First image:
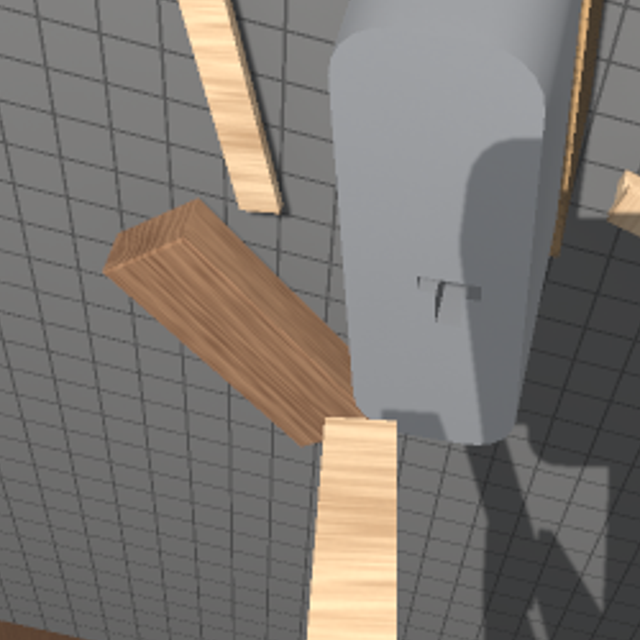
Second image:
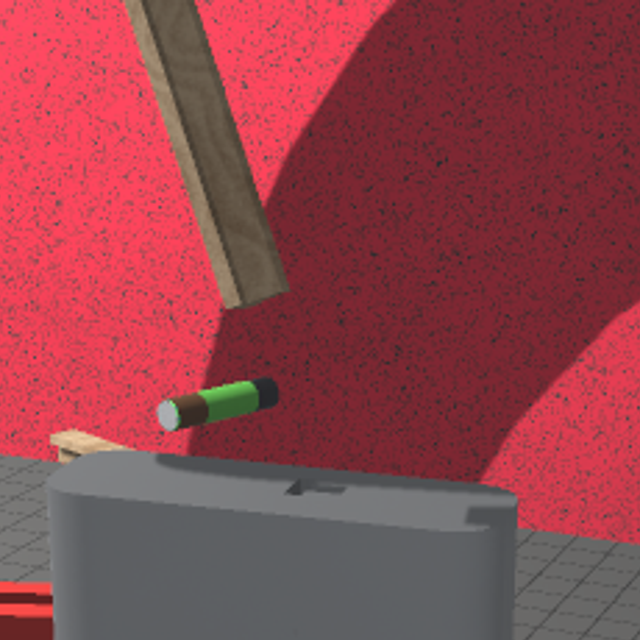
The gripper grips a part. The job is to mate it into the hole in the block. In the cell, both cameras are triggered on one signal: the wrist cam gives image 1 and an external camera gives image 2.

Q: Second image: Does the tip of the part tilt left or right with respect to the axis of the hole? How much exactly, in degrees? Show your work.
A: Tip at (261, 299)
30 mm back along its center line: (200, 113)
If it were straight, that would be at (259, 103)
The difference has a component of 60.8 px left
At about 6.6 px/mm, that's 60.8 / 6.6 = 9.2 mm
Its back end leans asin(9.2 / 30) = 18° that way, so its tip points right
=> Right, 18°
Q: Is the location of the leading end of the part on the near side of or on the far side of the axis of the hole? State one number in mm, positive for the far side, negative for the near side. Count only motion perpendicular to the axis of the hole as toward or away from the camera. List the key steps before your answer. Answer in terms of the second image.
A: The second image: tip at (261, 299), hole at (318, 488)
The first image: tip at (360, 449), hole at (448, 303)
Let g be the gap along the axis, d the offset away from the second image's camera, and s the offset to the right in the second image
s ≈ -8.7 mm
In the second image it looks 29.4 mm out along the axis: 0.95 g + 0.3 d = 29.4
In the first image it looks -6.4 mm across the axis (right is positive): 0.9 d + 0.44 s = -6.4
Solving: g = 31.8 mm, d = -2.9 mm
=> -2.9
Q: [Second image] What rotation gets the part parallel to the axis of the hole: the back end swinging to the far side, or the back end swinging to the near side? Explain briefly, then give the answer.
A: If it were straight, the part would be seen about 77° from end-on
It's seen about 96° from end-on
Its back end leans 96 - 77 = 19° to the far side, so its tip points to the near side
=> Near side
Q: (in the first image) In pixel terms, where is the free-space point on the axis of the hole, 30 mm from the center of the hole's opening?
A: (406, 478)
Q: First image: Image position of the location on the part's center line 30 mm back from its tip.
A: (353, 599)
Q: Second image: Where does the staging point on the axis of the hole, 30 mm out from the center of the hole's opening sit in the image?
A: (317, 307)
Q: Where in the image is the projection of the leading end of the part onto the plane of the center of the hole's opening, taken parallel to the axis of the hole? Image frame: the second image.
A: (264, 493)
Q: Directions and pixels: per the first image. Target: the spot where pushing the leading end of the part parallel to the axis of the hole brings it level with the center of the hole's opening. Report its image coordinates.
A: (410, 260)
